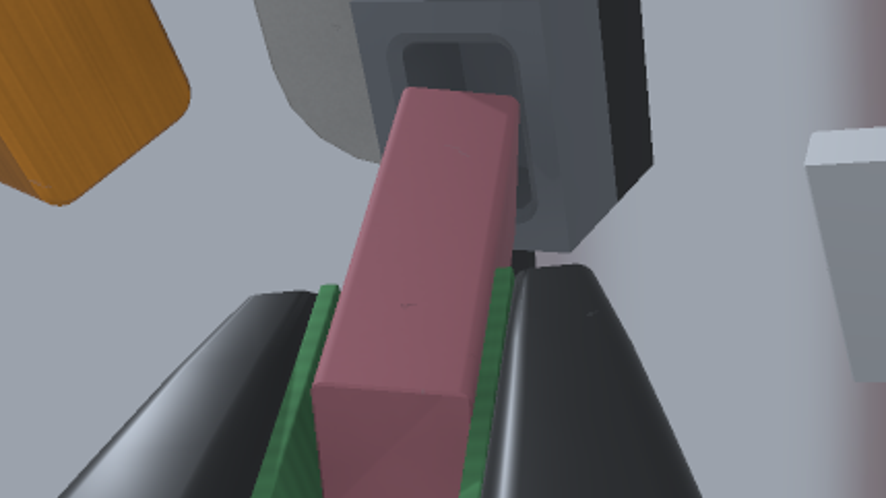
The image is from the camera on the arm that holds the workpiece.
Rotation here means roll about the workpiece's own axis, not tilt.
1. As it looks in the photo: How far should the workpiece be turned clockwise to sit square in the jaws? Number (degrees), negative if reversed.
-12
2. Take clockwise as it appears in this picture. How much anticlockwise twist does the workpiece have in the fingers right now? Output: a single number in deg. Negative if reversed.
-12
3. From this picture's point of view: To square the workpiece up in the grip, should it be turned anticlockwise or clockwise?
Anticlockwise
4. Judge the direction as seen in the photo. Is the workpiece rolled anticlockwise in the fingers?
No
